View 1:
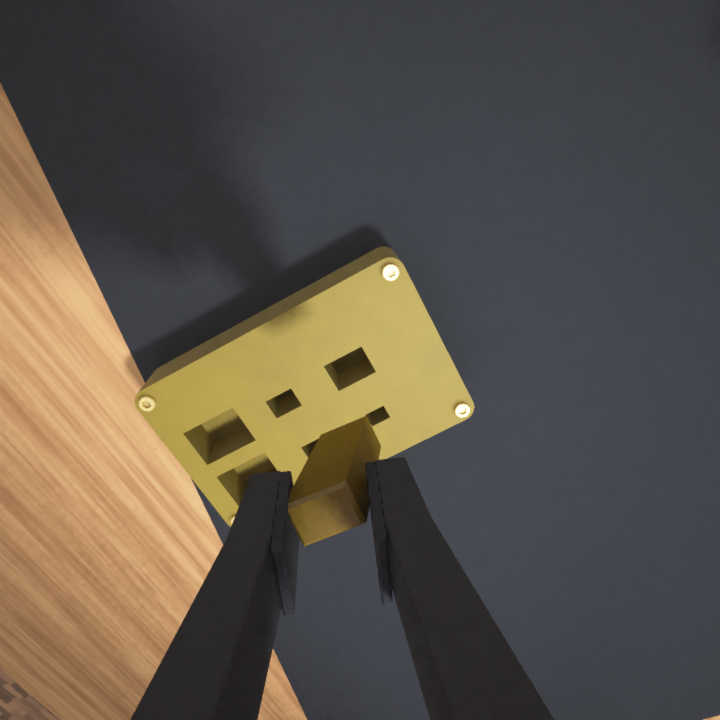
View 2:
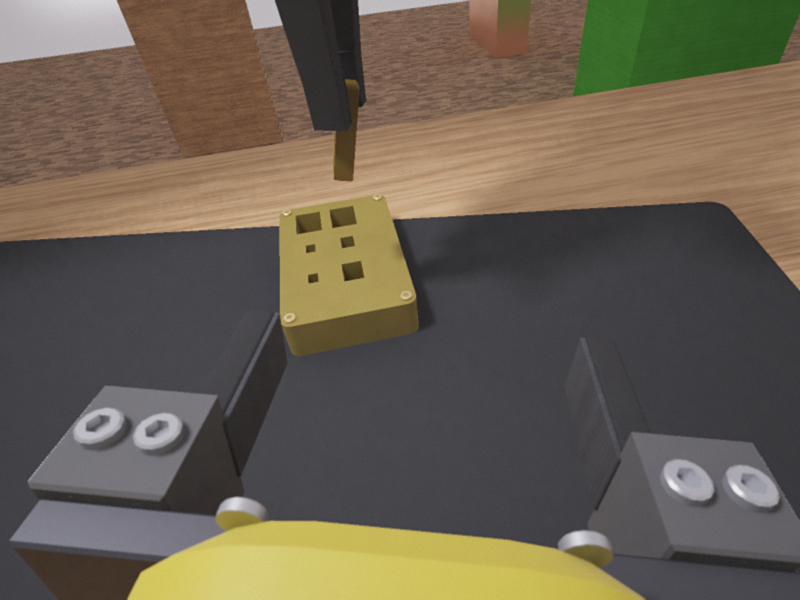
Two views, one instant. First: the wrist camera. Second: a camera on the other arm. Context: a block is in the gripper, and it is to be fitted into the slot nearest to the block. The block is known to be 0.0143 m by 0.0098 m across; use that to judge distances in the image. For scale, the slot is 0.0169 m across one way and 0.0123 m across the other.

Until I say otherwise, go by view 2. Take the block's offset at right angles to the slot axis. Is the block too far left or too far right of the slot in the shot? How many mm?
Right, 4.7 mm
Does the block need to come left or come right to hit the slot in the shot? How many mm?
Left, 4.7 mm
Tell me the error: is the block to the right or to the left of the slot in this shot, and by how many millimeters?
To the right, 4.7 millimeters
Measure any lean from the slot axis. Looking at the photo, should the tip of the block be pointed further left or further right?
It should be pointed further right.
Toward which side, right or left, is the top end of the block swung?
right
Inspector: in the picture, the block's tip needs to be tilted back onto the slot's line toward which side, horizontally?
Right
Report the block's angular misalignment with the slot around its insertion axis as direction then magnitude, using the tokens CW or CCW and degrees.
CW 3
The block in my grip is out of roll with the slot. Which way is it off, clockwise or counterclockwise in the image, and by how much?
Clockwise, by 3°.
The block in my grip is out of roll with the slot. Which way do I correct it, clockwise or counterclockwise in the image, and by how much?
Counterclockwise, by 3°.
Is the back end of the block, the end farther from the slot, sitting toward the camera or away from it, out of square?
Away from it
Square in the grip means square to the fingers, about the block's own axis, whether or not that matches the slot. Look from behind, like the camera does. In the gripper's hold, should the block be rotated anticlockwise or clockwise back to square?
It should be rotated clockwise by 19 degrees.
